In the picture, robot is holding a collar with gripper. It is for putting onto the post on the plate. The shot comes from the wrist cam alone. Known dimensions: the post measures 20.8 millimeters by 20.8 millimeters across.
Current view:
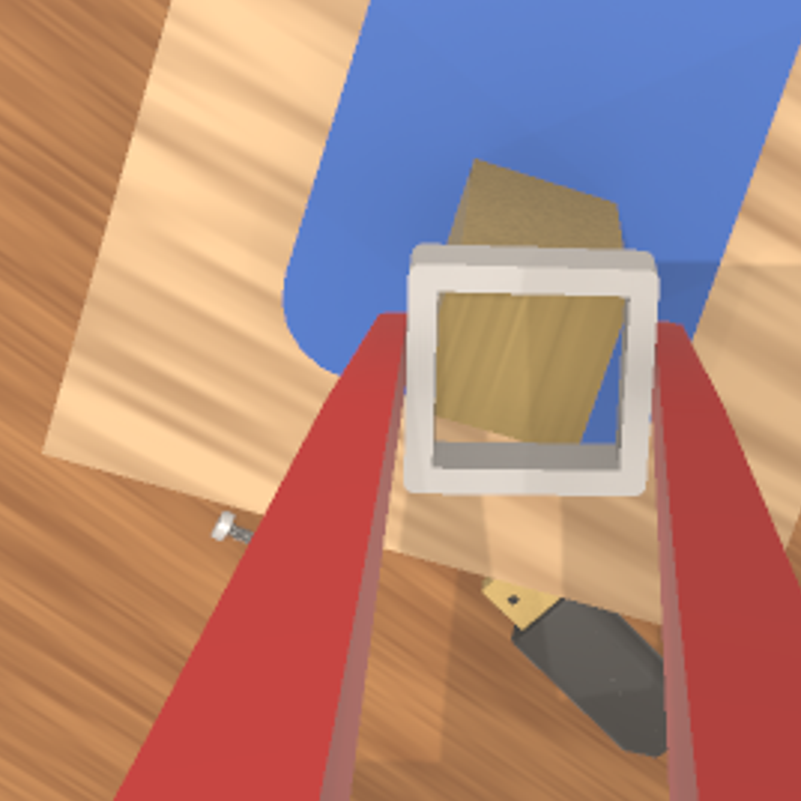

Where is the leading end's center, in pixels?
(529, 358)
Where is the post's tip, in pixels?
(519, 353)
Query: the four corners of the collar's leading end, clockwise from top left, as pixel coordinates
(411, 242), (654, 250), (640, 469), (406, 465)
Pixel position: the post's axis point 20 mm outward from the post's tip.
(517, 416)
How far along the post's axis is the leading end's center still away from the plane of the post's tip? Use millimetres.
1.0 mm
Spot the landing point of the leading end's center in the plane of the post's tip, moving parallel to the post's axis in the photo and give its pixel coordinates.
(529, 356)
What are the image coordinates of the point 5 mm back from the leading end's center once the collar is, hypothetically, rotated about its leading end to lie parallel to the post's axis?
(529, 373)
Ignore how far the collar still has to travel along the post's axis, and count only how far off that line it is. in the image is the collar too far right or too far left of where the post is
too far right
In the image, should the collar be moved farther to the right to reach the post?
No
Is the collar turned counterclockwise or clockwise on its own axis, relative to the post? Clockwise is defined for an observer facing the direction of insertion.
counterclockwise
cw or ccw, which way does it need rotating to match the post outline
cw
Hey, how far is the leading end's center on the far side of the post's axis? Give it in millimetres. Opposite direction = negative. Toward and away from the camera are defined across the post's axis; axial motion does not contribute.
0.3
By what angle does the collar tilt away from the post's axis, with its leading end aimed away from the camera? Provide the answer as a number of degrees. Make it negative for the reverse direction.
-2
